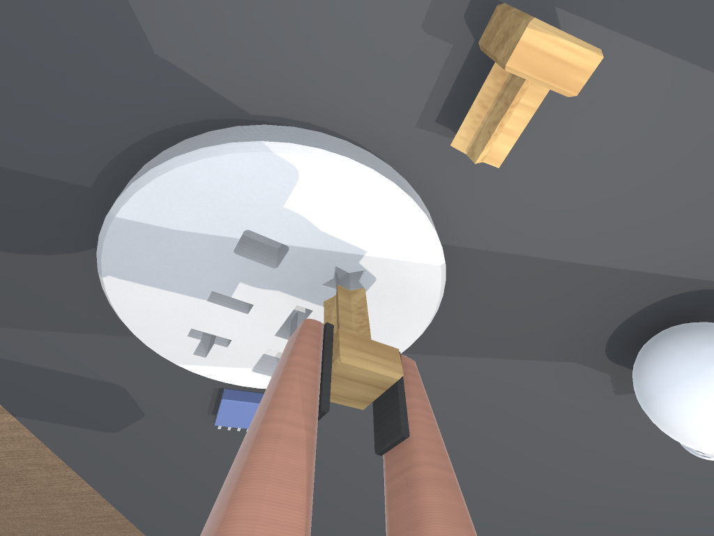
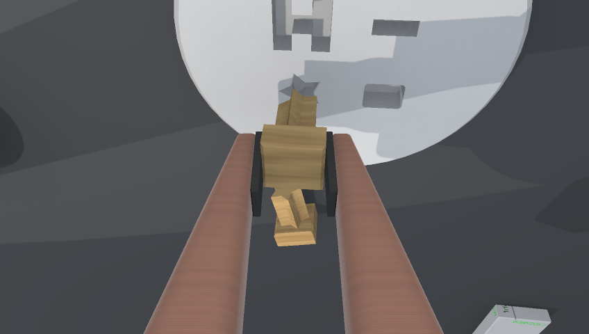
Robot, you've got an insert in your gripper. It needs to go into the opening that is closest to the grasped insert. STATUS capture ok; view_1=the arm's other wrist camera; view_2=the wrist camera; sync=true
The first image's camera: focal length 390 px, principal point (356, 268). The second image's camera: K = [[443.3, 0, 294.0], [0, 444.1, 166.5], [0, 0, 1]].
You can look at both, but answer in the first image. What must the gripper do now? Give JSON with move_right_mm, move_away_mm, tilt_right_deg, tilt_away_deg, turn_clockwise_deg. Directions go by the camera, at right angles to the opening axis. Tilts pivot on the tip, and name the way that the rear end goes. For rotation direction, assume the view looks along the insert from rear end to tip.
{"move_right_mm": 0.0, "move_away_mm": 0.1, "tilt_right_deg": 0, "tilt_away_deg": 0, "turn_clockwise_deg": 0}
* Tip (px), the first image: (346, 299)
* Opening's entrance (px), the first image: (345, 283)
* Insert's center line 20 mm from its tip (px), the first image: (350, 350)
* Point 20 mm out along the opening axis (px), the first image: (348, 330)
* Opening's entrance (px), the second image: (300, 92)
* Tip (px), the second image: (299, 105)
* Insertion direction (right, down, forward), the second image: [0.07, -0.71, 0.70]
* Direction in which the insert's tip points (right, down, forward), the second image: [0.07, -0.71, 0.70]
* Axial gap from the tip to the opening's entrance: 7.5 mm
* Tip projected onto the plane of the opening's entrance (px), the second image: (300, 93)
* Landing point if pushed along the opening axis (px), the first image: (345, 283)
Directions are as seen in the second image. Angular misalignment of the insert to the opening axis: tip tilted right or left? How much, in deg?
0°
